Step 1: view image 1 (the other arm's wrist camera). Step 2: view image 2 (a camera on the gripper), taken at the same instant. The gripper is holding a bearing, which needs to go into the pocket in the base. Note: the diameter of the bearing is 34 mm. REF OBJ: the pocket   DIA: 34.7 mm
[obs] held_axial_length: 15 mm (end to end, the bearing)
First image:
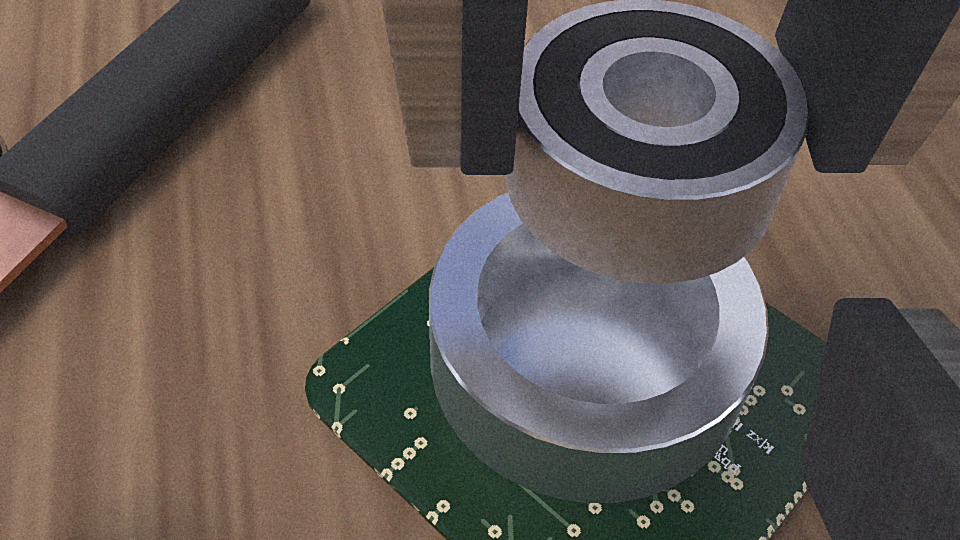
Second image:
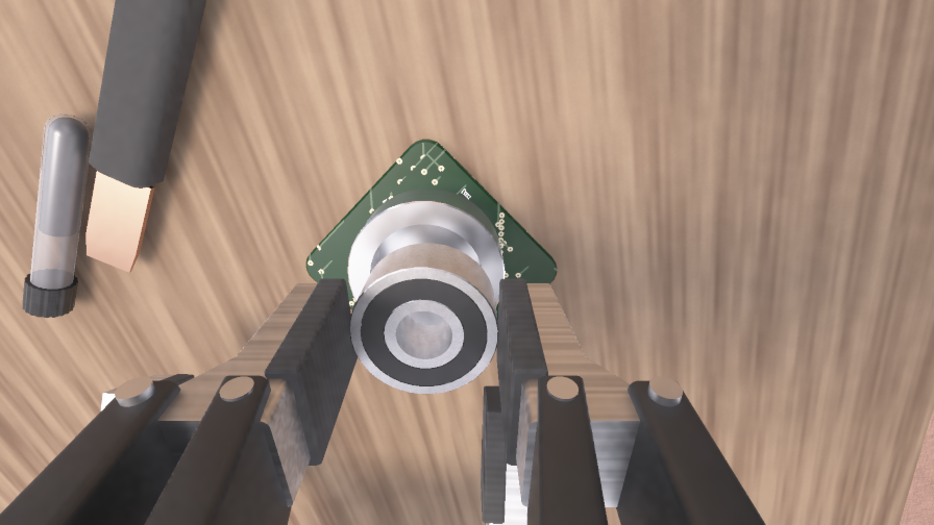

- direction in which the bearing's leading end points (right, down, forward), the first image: [-0.02, 0.62, 0.79]
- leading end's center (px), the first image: [639, 176]
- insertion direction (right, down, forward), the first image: [-0.02, 0.62, 0.78]
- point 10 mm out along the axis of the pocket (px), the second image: [423, 292]
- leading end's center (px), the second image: [429, 304]
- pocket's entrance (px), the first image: [597, 297]
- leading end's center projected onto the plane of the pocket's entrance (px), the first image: [615, 281]
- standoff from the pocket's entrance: 22.0 mm
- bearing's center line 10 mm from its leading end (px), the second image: [425, 324]
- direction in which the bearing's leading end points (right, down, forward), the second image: [0.00, -0.40, 0.92]
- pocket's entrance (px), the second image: [426, 277]
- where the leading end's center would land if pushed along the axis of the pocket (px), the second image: [435, 269]
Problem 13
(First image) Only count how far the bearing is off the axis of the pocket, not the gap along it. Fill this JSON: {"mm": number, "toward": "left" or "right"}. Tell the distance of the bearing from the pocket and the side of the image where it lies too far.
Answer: {"mm": 1.9, "toward": "right"}
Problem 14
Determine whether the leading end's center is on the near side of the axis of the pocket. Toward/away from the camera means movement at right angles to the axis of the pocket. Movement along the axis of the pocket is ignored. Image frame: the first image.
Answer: no
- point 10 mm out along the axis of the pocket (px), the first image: [607, 253]
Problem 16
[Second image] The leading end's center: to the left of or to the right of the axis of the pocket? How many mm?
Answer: 2.2 mm right
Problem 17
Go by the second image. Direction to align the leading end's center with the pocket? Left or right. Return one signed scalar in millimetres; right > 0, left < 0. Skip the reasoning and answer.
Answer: -2.2
